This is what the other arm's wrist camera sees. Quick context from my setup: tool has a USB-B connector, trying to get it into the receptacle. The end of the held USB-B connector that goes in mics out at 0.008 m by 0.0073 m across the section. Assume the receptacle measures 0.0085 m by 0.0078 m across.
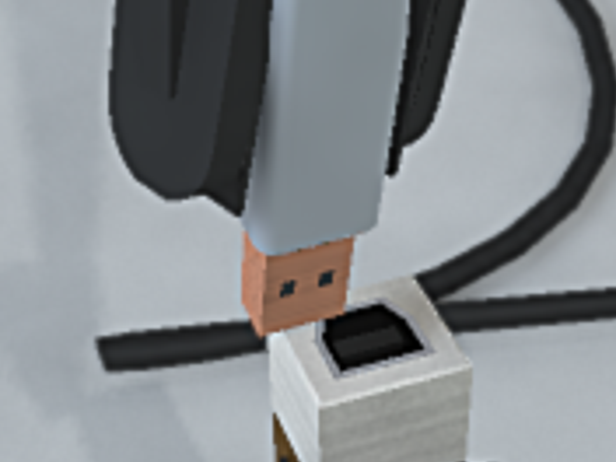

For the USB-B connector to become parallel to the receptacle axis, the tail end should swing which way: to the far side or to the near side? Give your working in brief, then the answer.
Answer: If it were straight, the USB-B connector would be seen about 50° from end-on
It's seen about 42° from end-on
Its tail end leans 50 - 42 = 8° to the near side, so its tip points to the far side
Answer: Far side
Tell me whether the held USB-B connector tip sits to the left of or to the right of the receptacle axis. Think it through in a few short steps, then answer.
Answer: Tip at [286, 297], receptacle at [367, 335]
Gap along the axis ≈ 7.1 mm
Pushed straight in, it lands at [288, 356]
Its miss has a component of 79.5 px left
Scale that way ≈ 10.76 px/mm
Offset = 79.5 / 10.76 = 7.4 mm
Answer: Left
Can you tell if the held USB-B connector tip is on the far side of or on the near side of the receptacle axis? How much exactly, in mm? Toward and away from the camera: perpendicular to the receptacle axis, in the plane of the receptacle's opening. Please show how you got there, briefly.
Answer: Tip at [286, 297], receptacle at [367, 335]
Gap along the axis ≈ 7.1 mm
Pushed straight in, it lands at [288, 356]
Its miss has a component of 20.0 px to the near side
Scale that way ≈ 7.2 px/mm
Offset = 20.0 / 7.2 = 2.8 mm
Answer: Near side, 2.8 mm
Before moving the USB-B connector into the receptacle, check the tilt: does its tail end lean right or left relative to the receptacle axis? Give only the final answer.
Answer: Right
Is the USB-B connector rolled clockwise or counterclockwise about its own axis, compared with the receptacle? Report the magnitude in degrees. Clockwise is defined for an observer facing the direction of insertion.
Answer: Counterclockwise, 4°
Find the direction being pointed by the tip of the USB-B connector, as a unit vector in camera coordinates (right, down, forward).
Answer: [-0.12, 0.63, 0.77]
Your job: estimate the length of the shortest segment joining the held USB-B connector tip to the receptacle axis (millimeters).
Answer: 7.9 mm
